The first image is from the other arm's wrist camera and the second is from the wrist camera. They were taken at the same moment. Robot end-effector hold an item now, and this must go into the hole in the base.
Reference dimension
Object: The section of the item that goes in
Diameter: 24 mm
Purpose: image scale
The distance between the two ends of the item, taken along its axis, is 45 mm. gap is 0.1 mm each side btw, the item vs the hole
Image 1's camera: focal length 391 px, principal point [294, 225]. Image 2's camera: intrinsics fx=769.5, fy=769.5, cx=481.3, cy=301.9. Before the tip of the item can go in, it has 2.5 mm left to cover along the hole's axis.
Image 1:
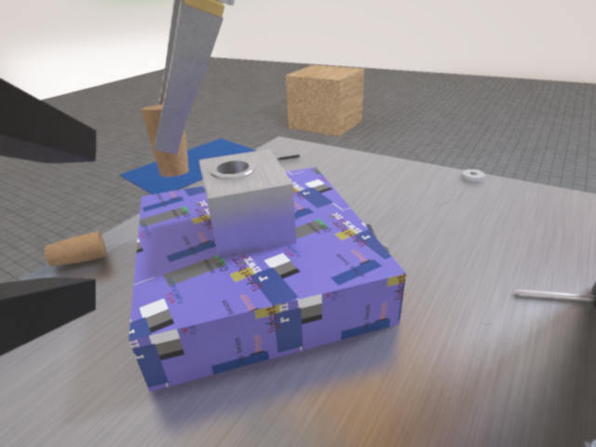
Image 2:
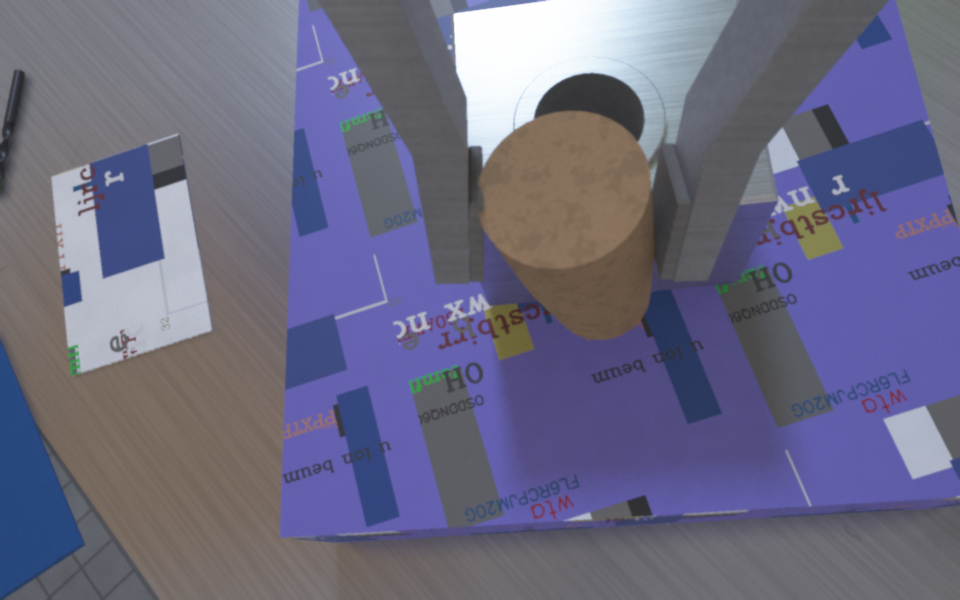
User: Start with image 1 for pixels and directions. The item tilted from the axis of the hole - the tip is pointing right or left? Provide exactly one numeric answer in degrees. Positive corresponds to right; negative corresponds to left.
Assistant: -1.1
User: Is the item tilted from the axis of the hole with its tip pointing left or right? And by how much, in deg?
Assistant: left, 1.1°
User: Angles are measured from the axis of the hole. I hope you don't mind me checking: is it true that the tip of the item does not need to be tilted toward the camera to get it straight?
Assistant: Yes
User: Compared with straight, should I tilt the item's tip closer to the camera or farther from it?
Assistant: Farther from the camera.
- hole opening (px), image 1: [232, 167]
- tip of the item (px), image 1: [174, 172]
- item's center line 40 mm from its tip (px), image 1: [163, 115]
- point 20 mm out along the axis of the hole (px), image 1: [228, 141]
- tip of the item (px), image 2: [600, 293]
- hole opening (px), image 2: [588, 119]
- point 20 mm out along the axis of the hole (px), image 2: [587, 64]
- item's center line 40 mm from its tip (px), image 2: [567, 203]
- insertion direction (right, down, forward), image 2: [0.14, 0.32, 0.94]
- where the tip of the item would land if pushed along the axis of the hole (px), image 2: [600, 297]
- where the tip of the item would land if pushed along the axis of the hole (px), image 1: [175, 175]
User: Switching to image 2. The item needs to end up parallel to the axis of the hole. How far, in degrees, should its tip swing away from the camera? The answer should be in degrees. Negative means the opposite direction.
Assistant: 0.5
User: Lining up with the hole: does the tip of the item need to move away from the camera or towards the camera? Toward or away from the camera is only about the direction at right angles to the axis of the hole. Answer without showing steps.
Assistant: away
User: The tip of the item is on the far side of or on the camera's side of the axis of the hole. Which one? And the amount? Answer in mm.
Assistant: camera's side, 41 mm
